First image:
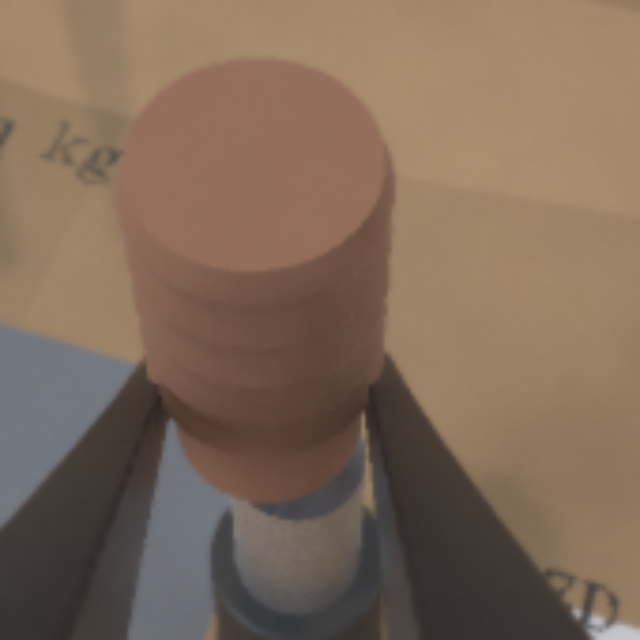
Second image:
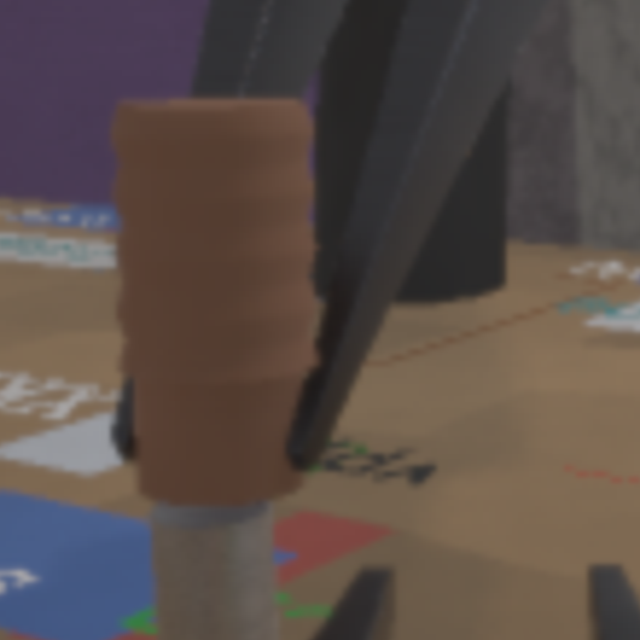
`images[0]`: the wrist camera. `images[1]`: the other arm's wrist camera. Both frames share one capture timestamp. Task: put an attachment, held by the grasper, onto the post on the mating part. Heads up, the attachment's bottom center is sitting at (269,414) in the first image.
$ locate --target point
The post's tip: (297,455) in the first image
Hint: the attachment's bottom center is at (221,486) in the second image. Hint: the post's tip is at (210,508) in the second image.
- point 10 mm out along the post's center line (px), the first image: (296,410)
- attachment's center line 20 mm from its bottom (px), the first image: (263,324)
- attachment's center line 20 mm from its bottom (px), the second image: (217,330)
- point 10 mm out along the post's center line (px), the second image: (206,433)
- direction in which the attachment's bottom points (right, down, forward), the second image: [0.01, 0.99, 0.11]
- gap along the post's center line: 4 mm
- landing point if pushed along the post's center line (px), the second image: (223,517)
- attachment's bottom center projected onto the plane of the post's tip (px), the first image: (269,432)

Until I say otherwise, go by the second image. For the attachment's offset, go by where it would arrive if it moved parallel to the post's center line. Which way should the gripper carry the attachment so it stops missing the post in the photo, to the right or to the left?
It should carry it to the left.

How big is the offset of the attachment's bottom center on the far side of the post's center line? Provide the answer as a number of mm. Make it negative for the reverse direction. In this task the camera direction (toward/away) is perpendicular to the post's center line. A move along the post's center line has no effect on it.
-4

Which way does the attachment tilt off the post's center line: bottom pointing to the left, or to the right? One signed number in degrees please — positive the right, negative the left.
-1.8

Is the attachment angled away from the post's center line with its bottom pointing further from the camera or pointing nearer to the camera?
nearer

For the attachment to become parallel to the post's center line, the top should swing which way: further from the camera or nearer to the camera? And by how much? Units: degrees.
2.6 degrees nearer

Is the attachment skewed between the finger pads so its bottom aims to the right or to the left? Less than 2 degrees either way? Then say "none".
none
